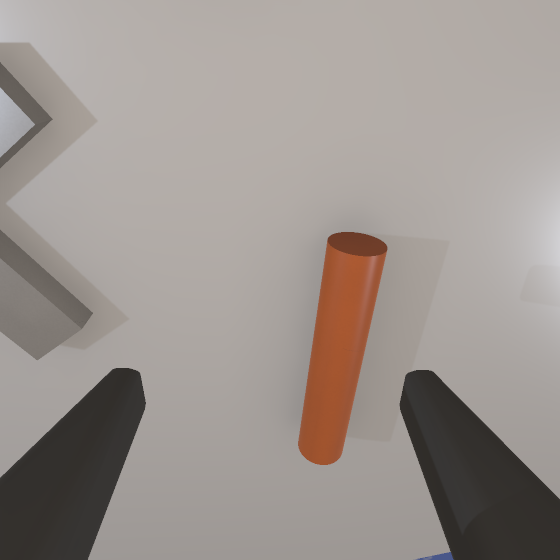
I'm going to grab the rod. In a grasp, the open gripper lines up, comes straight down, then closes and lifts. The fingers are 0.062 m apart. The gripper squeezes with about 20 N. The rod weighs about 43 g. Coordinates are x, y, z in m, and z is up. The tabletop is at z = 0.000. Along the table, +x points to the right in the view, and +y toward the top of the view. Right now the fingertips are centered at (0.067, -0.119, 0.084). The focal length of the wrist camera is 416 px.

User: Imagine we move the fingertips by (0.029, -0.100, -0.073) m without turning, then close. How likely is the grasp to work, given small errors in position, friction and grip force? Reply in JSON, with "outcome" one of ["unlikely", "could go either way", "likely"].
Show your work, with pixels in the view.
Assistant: Open fingertips: (270, 434) and (392, 435)
Their height above the table: 0.011 m
Way in: clear.
The fingers overlap it by 0.012 m from their tips.
Width at the pads: 0.022 m
Once gripped, the pads press on it head-on.
Weight: about 43 g
Center of mass: (336, 359), 0.050 m horizontally from the middle of where it's gripped
The pads can hold that.
Answer: {"outcome": "likely"}

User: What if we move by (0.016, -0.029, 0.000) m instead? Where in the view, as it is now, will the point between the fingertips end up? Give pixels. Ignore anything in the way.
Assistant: (333, 469)

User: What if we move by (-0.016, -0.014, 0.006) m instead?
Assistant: (207, 453)

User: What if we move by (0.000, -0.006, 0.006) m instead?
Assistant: (273, 426)
